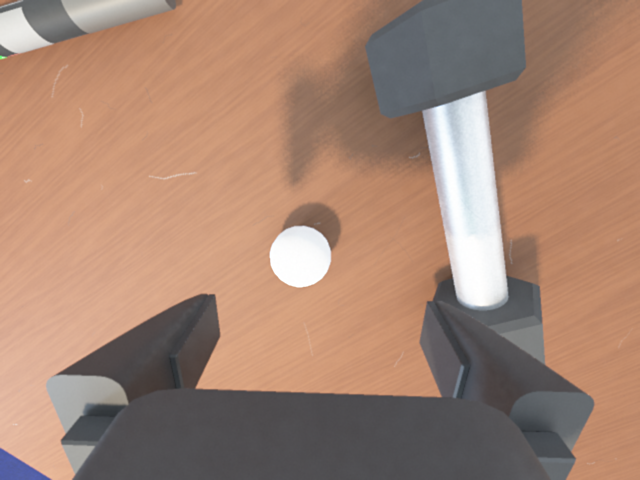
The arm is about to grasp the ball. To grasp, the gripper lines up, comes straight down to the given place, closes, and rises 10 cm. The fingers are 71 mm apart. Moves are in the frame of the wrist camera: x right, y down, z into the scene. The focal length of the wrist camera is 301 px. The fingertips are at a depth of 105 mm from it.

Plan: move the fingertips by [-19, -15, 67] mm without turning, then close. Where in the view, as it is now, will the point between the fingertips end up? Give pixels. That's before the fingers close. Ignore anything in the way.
[286, 262]

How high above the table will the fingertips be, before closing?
10 mm

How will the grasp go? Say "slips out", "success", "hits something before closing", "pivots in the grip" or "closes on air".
success
